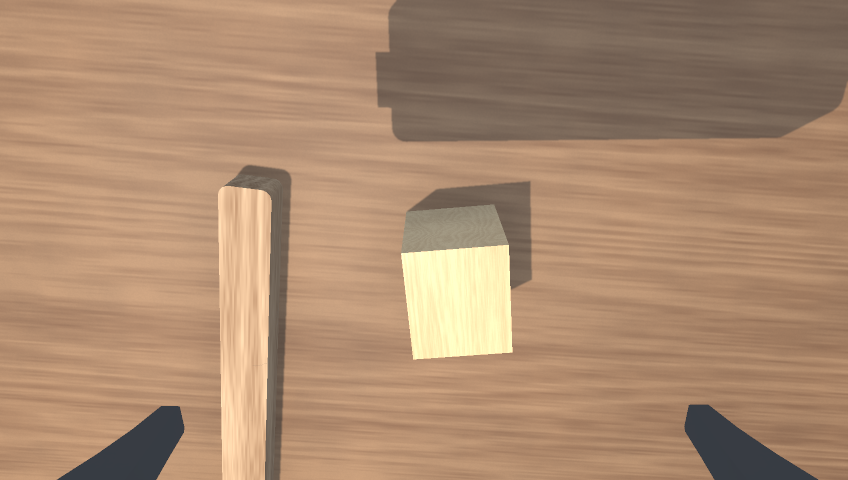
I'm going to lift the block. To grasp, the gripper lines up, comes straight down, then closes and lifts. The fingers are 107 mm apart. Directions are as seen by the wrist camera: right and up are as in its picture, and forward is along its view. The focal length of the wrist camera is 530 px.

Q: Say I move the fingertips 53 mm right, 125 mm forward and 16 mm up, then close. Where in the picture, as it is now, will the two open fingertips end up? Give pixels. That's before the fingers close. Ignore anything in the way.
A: (427, 288) and (666, 287)

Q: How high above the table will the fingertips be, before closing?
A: 38 mm

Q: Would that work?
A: No

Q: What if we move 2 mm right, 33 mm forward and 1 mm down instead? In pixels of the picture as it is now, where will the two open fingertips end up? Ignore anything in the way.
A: (242, 381) and (633, 380)

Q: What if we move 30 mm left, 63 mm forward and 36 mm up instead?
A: (178, 244) and (502, 241)

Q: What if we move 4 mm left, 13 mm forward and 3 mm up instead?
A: (189, 388) and (641, 386)
